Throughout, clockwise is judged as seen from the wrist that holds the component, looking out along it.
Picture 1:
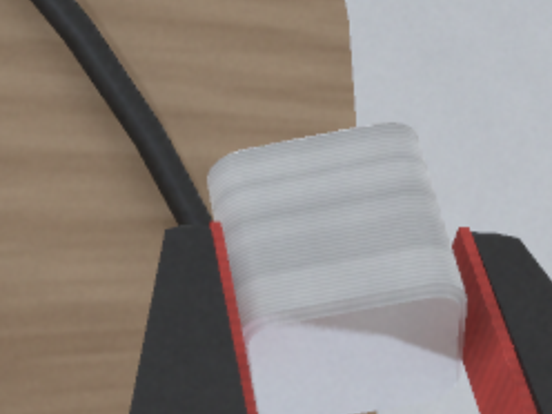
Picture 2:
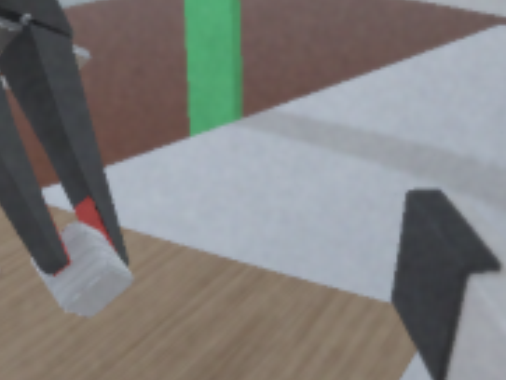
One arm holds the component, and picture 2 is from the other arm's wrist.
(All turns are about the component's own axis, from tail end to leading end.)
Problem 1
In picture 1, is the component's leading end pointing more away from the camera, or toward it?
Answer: away
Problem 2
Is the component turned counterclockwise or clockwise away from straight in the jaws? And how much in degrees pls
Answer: counterclockwise, 16°
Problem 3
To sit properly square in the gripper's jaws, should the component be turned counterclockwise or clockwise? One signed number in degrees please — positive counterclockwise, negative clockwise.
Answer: -16
